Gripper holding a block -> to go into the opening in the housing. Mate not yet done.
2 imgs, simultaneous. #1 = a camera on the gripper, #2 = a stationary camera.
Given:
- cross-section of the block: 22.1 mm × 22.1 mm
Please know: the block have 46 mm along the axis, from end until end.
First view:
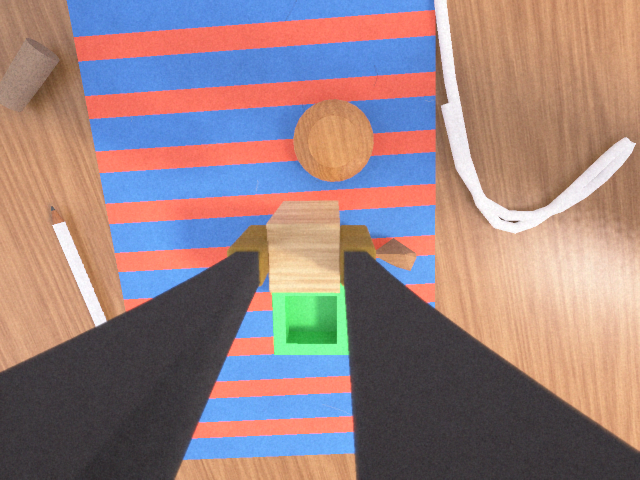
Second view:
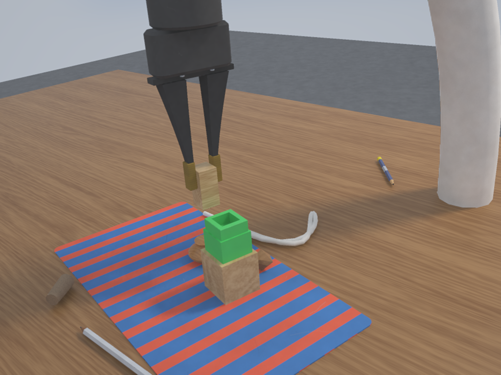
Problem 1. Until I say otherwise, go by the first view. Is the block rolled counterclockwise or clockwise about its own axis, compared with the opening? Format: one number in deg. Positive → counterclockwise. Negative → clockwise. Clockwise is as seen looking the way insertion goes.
0.0
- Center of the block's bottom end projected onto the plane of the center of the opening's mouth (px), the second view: x=206, y=205
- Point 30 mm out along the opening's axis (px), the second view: x=223, y=194
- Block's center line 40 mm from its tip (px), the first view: x=305, y=253
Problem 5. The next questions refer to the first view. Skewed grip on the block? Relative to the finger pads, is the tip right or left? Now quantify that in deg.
0.0°
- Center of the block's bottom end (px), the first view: x=311, y=227
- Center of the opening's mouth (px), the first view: x=311, y=320
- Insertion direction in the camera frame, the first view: [0.02, -0.25, 0.97]
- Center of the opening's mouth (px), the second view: x=225, y=219
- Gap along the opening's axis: 1.7 mm
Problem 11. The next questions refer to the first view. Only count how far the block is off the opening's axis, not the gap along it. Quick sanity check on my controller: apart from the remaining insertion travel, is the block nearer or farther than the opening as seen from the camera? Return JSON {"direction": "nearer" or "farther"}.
{"direction": "nearer"}
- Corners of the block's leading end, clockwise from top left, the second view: x=193, y=203, x=210, y=198, x=220, y=204, x=203, y=210
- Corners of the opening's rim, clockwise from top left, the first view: x=284, y=295, x=337, y=295, x=337, y=343, x=286, y=343
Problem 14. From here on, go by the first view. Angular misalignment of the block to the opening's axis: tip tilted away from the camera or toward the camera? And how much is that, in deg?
0.0°
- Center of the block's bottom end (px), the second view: x=206, y=204
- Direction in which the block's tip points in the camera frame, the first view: [0.02, -0.25, 0.97]
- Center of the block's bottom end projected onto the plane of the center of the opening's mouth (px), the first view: x=311, y=226
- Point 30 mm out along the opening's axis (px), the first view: x=307, y=354
